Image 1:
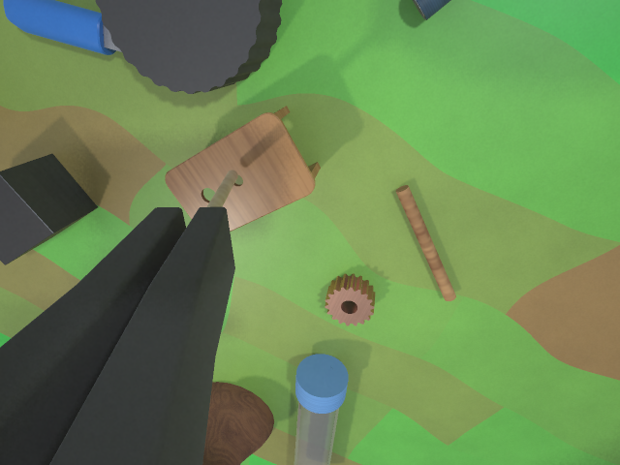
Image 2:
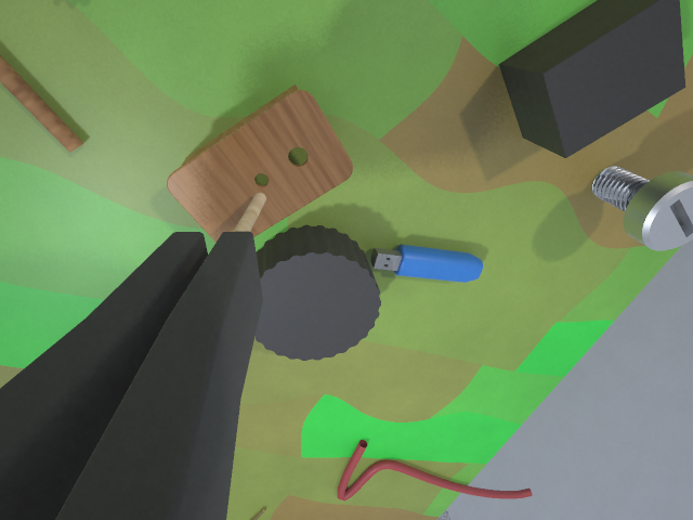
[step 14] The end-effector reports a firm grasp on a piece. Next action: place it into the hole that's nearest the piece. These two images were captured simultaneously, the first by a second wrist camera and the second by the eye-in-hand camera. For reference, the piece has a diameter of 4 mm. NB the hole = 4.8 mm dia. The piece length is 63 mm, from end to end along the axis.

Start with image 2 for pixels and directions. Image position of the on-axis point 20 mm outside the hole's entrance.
(260, 204)
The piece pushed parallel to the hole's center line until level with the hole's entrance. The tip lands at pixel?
(260, 192)
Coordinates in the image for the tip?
(260, 198)
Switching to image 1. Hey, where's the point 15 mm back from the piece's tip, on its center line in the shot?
(223, 191)
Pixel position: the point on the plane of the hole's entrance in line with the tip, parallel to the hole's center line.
(237, 170)
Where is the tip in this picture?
(232, 175)
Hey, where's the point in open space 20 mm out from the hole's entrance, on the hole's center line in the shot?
(215, 200)
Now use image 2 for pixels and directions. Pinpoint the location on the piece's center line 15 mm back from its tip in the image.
(250, 216)
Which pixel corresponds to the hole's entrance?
(261, 180)
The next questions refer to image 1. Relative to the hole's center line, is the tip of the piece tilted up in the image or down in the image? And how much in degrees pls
1° up
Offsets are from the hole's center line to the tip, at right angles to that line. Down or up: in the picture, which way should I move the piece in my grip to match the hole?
down
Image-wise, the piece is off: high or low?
High
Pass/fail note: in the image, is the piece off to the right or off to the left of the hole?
Off to the right
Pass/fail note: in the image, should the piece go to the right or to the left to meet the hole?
To the left
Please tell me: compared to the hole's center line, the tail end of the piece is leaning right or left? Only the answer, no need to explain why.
right
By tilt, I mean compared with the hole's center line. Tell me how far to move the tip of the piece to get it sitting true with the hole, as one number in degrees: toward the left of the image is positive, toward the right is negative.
-10°
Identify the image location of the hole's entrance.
(237, 180)
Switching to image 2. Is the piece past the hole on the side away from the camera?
Yes
